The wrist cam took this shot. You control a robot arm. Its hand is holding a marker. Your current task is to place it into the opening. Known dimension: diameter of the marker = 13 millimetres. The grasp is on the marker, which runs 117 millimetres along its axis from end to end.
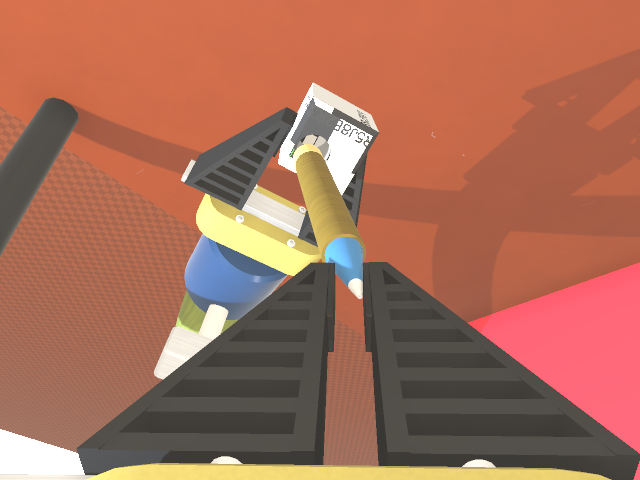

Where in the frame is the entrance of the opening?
(313, 151)
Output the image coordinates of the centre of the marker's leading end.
(307, 157)
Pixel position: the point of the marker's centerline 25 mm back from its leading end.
(314, 175)
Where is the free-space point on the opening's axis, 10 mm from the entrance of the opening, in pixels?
(313, 158)
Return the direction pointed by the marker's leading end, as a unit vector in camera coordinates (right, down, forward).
[-0.13, -0.43, 0.89]
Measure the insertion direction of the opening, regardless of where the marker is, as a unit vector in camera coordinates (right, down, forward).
[-0.01, -0.44, 0.90]
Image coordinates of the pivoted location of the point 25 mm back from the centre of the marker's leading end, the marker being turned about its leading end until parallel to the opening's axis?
(306, 176)
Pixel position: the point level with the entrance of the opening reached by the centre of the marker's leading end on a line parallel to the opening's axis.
(307, 153)
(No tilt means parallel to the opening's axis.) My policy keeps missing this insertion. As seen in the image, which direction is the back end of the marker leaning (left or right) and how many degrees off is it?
Right, 7 degrees
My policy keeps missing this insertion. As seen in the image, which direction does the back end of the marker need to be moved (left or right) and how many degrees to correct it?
Left, 7 degrees
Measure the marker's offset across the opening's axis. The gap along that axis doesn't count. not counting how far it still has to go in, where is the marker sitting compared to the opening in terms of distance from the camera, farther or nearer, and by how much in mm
farther, 1.0 mm
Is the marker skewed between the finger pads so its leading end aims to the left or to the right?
Left
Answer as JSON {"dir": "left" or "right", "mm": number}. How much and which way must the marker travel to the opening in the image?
{"dir": "right", "mm": 2.6}
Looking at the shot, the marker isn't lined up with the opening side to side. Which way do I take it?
Right
